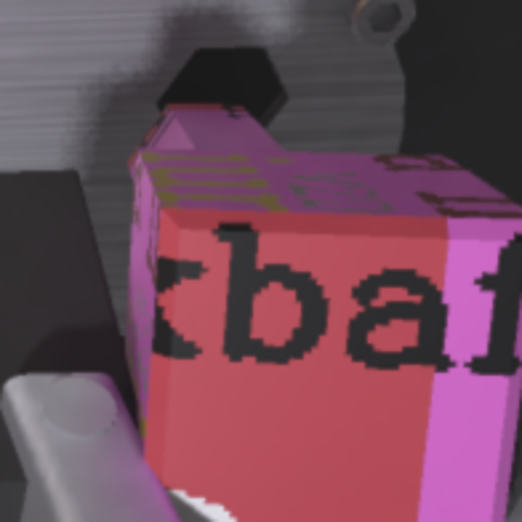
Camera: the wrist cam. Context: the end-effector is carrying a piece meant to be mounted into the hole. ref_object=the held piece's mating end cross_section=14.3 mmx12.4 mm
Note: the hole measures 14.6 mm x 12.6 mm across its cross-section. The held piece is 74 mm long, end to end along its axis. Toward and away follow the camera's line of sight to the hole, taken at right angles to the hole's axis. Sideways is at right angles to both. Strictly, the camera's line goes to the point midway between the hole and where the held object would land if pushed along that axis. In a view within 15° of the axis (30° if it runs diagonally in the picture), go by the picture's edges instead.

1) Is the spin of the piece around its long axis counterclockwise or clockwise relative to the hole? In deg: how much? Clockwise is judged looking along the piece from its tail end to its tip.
0°
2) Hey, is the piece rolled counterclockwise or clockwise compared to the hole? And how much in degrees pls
0°
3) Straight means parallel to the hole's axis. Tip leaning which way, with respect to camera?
Away from the camera.
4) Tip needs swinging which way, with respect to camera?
Toward the camera.
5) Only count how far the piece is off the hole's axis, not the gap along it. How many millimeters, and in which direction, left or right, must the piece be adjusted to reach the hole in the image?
5.4 mm, right
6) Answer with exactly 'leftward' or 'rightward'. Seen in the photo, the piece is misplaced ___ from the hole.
leftward
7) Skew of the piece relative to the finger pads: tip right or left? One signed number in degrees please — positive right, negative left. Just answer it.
11
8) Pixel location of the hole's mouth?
[222, 101]
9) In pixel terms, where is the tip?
[199, 164]
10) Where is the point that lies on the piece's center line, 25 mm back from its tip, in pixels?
[228, 213]
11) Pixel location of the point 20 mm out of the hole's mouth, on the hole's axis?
[284, 189]
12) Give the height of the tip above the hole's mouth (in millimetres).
12.5 mm
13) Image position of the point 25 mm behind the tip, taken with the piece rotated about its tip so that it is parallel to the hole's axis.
[280, 295]
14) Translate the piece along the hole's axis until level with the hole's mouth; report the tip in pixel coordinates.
[166, 110]
